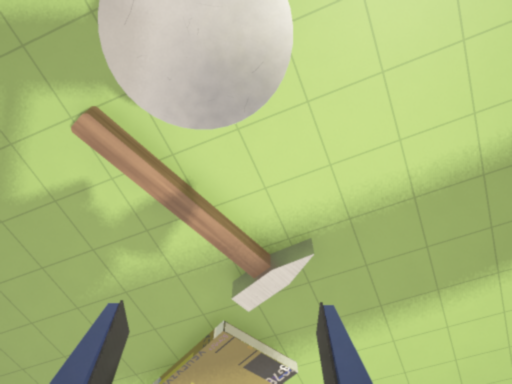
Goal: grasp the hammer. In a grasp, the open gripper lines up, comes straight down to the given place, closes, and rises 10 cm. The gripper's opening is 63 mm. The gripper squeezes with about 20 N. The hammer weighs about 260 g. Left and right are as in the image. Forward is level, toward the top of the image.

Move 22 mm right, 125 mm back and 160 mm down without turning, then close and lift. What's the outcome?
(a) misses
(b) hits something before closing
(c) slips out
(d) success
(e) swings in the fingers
d

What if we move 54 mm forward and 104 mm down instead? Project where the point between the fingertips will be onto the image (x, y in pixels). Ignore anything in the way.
[233, 73]

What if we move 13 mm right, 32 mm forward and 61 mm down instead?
[260, 151]

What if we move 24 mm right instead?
[294, 317]

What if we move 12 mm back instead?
[223, 342]
